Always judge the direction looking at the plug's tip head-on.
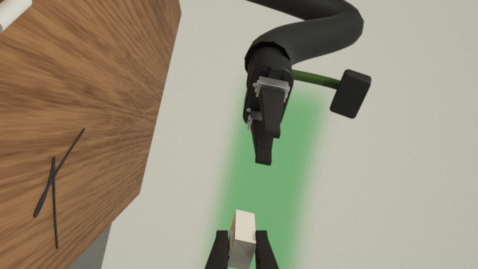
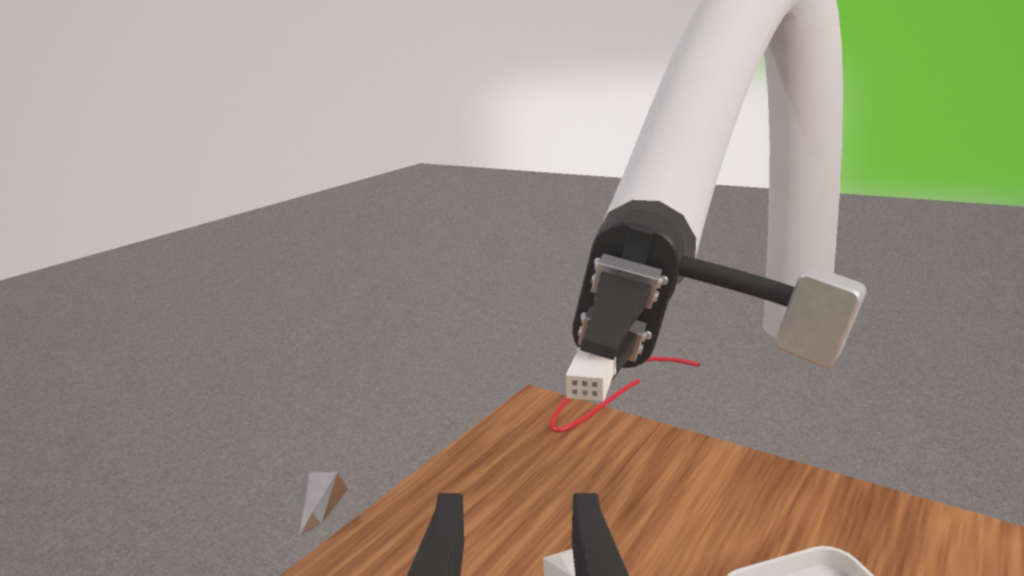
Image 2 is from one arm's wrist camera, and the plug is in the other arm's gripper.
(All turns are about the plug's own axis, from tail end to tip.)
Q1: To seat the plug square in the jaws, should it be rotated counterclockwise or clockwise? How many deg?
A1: 15° clockwise
